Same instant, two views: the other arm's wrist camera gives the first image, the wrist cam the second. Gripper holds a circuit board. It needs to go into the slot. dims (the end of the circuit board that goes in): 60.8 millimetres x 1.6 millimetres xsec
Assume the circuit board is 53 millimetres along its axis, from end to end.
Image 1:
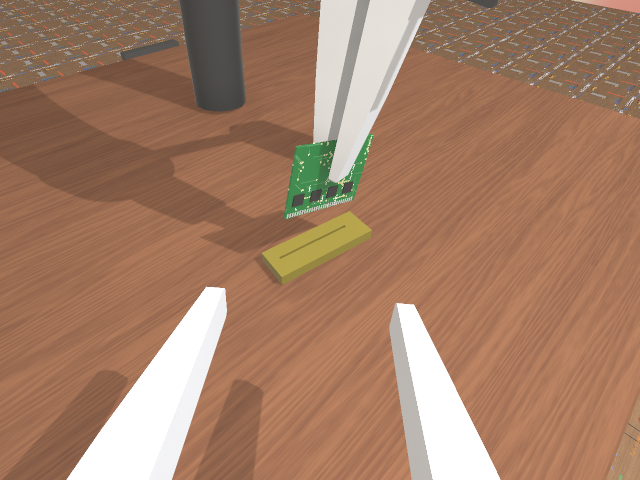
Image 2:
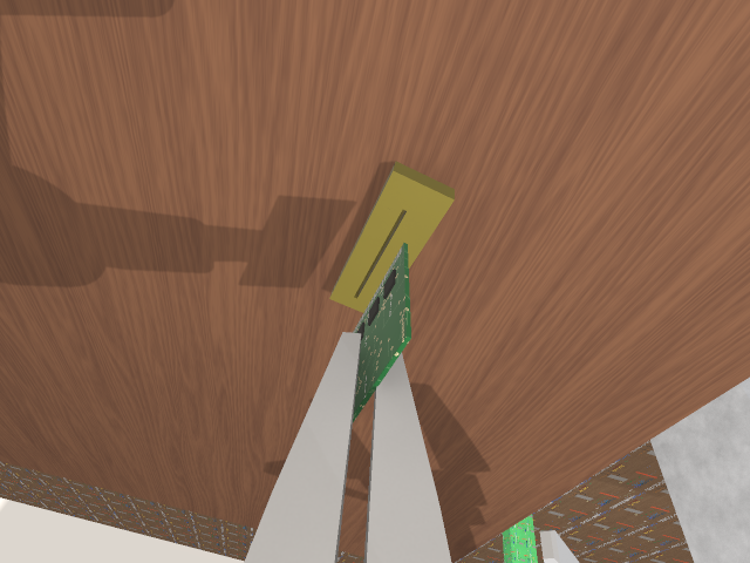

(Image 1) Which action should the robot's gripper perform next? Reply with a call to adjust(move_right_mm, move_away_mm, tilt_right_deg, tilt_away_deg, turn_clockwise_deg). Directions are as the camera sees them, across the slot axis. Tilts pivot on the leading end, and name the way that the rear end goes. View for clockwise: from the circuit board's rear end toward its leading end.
adjust(-4.1, -1.0, -10, -4, -1)
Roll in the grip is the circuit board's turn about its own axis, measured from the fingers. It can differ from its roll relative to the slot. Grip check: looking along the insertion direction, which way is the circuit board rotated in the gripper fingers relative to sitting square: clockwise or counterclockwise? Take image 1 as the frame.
Clockwise
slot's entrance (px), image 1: (314, 241)
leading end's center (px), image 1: (320, 208)
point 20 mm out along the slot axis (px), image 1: (314, 221)
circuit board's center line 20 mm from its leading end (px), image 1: (326, 185)
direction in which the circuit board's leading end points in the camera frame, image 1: [-0.18, 0.72, 0.66]
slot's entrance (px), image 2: (377, 258)
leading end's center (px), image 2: (372, 300)
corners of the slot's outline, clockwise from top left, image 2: (402, 210), (406, 212), (357, 297), (354, 296)
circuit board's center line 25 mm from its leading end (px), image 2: (369, 341)
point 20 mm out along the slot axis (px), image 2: (370, 286)
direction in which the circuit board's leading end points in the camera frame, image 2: [0.05, -0.56, 0.83]
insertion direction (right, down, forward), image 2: [0.16, -0.66, 0.74]
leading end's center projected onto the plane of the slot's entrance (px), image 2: (383, 254)
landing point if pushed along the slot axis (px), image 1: (319, 240)
